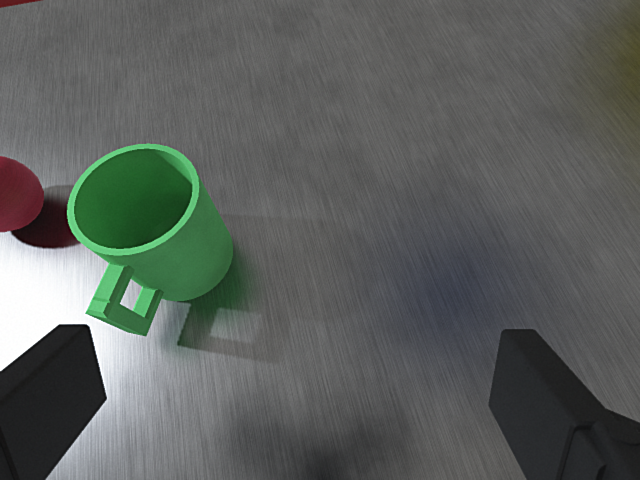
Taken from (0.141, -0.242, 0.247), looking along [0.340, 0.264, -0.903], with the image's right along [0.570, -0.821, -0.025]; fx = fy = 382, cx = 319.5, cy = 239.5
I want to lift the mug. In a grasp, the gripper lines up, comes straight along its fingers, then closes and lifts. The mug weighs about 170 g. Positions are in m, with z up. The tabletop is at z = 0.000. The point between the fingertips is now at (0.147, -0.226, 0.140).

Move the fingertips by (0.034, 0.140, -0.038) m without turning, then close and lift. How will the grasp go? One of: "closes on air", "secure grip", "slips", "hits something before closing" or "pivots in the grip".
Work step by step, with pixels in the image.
Open fingertips: (3, 146) and (218, 145)
Their height above the table: 0.102 m
Way in: clear.
Between the pads: nothing. They close 0.023 m short of it.
Answer: closes on air

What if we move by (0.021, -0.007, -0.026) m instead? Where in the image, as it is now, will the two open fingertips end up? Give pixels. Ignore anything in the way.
(201, 333) and (510, 337)

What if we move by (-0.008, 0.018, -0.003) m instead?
(40, 350) and (416, 355)
